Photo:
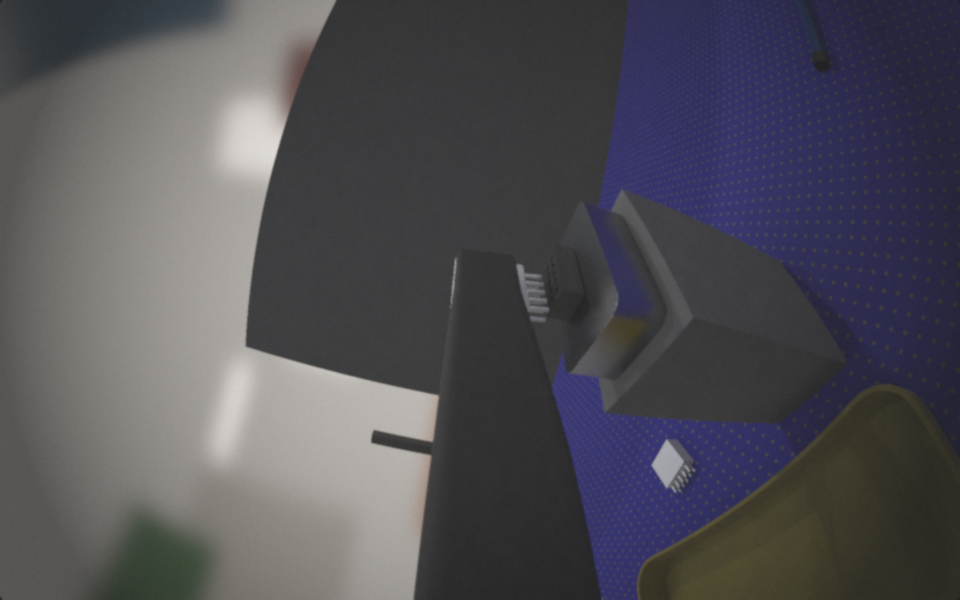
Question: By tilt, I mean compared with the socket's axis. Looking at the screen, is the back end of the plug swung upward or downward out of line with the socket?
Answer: downward
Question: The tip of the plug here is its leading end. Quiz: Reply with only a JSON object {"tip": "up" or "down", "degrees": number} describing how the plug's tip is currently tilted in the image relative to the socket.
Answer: {"tip": "up", "degrees": 6.9}
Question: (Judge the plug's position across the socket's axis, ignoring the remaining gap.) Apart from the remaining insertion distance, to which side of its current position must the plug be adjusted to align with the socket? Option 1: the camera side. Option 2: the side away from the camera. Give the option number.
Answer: 2
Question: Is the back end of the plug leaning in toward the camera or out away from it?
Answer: away
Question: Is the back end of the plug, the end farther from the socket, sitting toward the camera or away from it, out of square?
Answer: Away from it
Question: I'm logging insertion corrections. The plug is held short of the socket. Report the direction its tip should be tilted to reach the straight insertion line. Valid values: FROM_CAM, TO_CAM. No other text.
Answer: FROM_CAM
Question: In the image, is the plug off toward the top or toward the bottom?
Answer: Bottom
